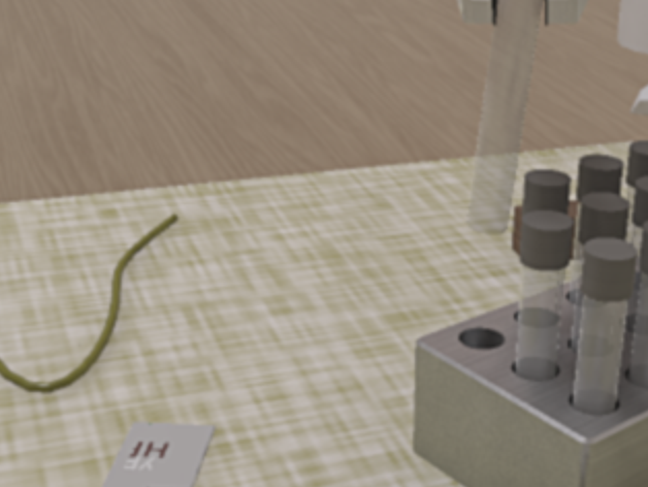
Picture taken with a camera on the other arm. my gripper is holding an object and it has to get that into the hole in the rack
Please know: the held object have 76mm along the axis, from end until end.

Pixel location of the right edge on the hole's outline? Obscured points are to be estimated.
(505, 339)

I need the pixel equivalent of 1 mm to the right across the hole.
3.7

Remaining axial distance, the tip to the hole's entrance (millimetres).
35.2 mm

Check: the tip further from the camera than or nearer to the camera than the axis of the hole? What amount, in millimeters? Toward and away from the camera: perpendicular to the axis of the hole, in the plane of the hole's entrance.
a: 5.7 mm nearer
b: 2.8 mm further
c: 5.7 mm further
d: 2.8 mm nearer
a

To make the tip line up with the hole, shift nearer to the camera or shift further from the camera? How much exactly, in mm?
Further, 5.7 mm

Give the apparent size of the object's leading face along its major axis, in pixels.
37 px

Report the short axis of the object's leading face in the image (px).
13 px

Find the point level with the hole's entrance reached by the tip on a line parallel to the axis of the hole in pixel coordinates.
(479, 348)

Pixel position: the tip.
(486, 227)

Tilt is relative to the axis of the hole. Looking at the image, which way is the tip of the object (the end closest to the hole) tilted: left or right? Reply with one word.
left

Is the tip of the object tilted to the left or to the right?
The tip is tilted to the left.

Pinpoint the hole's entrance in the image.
(481, 338)

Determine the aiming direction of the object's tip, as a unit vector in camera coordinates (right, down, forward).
[-0.15, 0.88, 0.45]

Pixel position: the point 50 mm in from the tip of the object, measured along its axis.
(515, 30)
